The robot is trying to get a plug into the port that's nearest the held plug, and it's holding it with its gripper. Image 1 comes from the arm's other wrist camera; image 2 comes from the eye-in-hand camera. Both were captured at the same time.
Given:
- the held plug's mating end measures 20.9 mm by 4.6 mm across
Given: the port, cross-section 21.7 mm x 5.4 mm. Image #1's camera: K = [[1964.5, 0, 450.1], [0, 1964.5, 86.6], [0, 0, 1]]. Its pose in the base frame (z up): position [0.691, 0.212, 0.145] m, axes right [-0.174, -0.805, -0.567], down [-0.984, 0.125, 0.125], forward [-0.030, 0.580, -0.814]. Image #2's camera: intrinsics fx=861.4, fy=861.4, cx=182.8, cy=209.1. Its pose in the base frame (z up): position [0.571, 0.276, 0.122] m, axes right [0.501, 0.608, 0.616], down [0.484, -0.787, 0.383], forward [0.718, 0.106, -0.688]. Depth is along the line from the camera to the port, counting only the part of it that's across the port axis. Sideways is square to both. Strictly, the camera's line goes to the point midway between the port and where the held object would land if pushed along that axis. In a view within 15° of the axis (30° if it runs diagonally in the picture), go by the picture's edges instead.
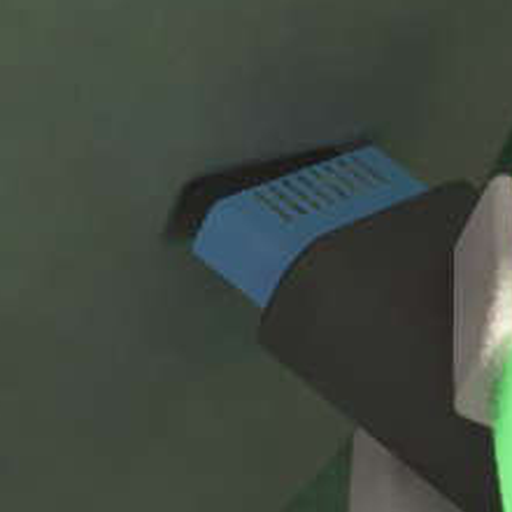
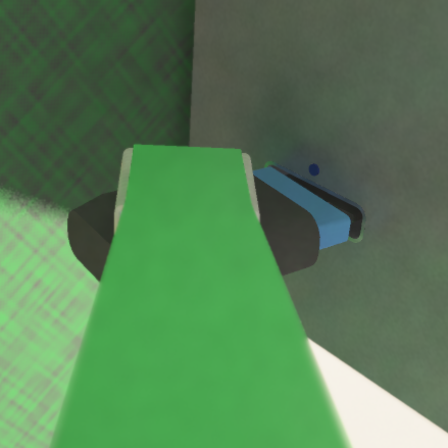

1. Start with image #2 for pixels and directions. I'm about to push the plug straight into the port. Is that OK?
Not yet. Tilt the plug's rear end 3° toward the bottom of the picture and 4° nearer to the camera, pivoting on its tip. Then slide it straight in.
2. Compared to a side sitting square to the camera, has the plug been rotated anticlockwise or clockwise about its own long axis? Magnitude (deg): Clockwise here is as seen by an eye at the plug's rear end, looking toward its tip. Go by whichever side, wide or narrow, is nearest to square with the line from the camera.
clockwise, 35°
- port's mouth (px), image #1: [276, 185]
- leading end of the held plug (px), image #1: [285, 194]
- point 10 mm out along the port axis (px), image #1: [373, 269]
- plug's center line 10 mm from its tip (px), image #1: [391, 276]
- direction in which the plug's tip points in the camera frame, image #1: [-0.77, -0.55, 0.33]
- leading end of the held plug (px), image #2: [306, 202]
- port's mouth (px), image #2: [311, 200]
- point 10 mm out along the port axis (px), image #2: [266, 216]
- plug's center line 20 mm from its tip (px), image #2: [204, 230]
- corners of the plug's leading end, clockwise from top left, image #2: [269, 164], [352, 217], [348, 243], [266, 188]
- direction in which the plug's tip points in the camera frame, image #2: [0.84, -0.22, 0.49]
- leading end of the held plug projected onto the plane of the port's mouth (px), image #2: [311, 200]
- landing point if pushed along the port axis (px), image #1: [275, 185]
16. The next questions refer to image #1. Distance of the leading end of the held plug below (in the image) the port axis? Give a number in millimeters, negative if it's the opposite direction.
+0.1
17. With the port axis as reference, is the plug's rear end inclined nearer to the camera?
no
